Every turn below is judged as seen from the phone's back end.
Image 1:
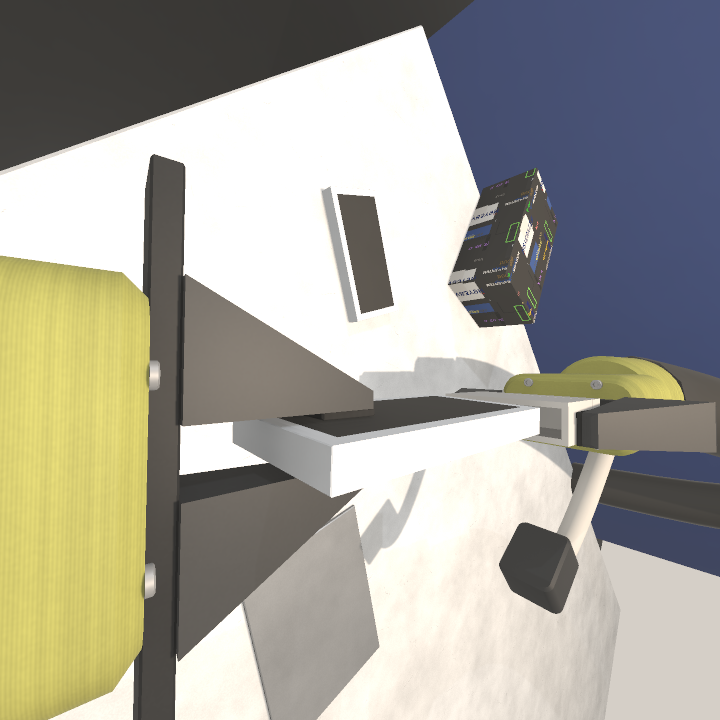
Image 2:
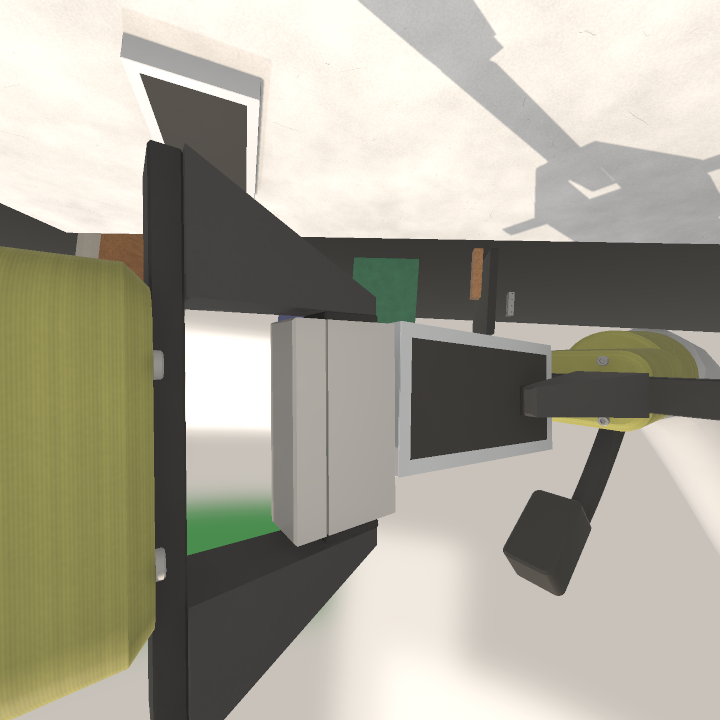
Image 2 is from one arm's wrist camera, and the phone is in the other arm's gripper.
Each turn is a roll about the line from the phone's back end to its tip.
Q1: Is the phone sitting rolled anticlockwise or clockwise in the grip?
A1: clockwise
